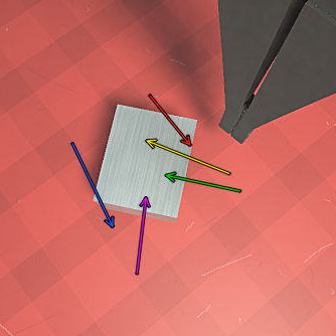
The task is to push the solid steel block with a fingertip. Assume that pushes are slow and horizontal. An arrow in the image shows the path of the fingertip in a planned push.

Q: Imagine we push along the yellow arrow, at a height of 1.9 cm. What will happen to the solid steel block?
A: It slides, and turns counterclockwise by about 45° (seen from above).
